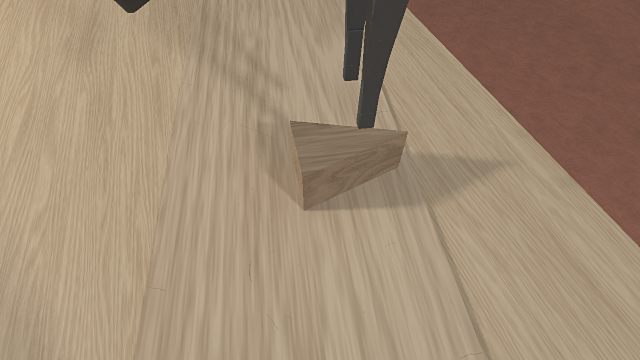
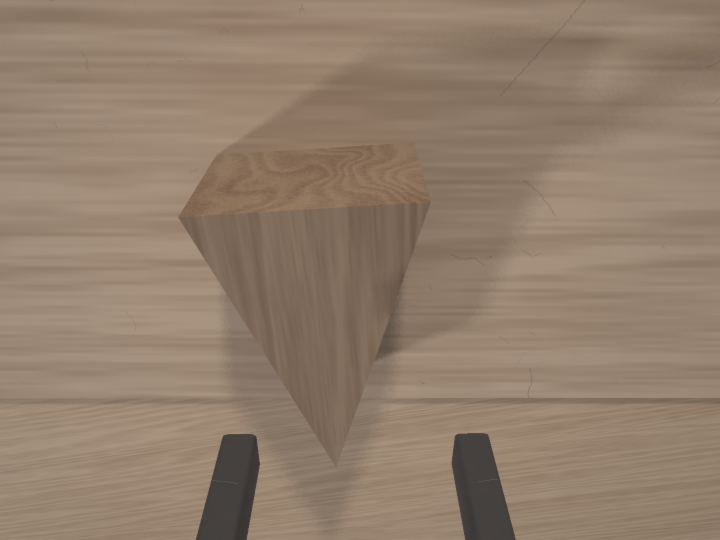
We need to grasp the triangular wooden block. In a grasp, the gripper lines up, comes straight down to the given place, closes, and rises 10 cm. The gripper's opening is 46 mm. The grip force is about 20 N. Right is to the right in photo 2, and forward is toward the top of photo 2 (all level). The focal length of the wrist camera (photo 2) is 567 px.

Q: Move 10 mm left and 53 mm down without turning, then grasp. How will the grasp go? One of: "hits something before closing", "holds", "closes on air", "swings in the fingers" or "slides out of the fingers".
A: holds
